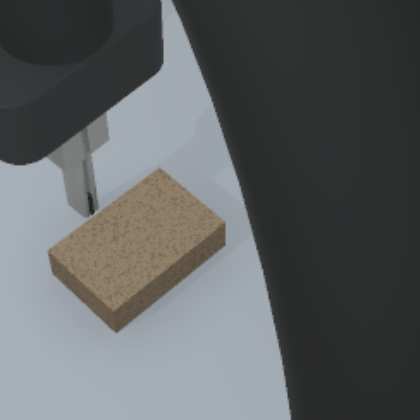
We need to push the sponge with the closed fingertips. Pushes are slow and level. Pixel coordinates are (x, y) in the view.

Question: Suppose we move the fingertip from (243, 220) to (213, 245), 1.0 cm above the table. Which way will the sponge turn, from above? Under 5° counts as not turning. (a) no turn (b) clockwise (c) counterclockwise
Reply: b
